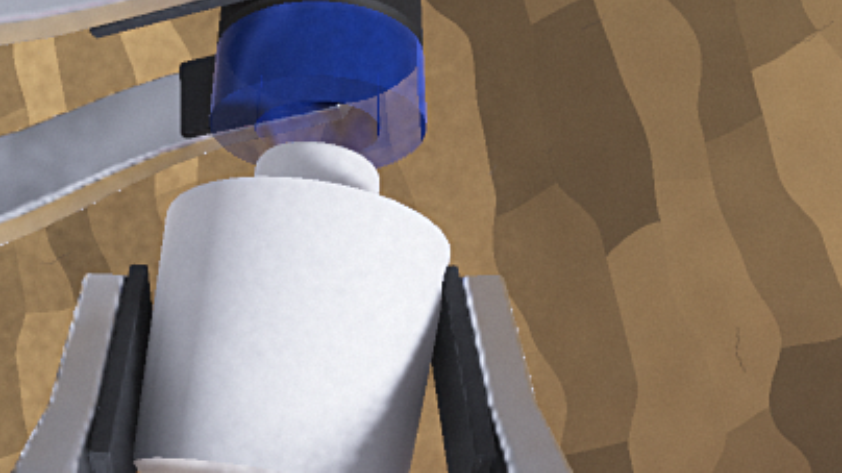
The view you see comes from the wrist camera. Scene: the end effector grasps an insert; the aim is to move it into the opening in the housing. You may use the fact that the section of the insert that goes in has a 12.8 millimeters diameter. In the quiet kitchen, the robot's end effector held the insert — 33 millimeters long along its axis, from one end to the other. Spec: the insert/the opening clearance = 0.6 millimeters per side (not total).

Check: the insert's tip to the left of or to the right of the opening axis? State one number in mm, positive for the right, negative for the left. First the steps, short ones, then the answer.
Tip at [318, 171], opening at [317, 130]
Gap along the axis ≈ 8.1 mm
Pushed straight in, it lands at [320, 102]
Its miss has a component of 2.0 px to the right
Scale that way ≈ 9.14 px/mm
Offset = 2.0 / 9.14 = 0.2 mm
So: 0.2
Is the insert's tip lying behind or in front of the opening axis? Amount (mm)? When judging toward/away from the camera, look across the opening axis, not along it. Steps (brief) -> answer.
Tip at [318, 171], opening at [317, 130]
Gap along the axis ≈ 8.1 mm
Pushed straight in, it lands at [320, 102]
Its miss has a component of 27.8 px toward the viewer
Scale that way ≈ 4.28 px/mm
Offset = 27.8 / 4.28 = 6.5 mm
So: 6.5 mm in front
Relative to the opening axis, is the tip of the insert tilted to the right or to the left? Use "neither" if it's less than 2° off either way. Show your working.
Tip at [318, 171]
30 mm back along its center line: [271, 458]
If it were straight, that would be at [307, 464]
The difference has a component of 35.4 px to the left
At about 11.24 px/mm, that's 35.4 / 11.24 = 3.1 mm
Its back end leans asin(3.1 / 30) = 6° that way, so its tip points to the right
So: Right
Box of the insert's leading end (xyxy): [259, 141, 376, 198]
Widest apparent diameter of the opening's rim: 124 px
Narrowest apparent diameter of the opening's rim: 57 px
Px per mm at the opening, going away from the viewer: 4.1
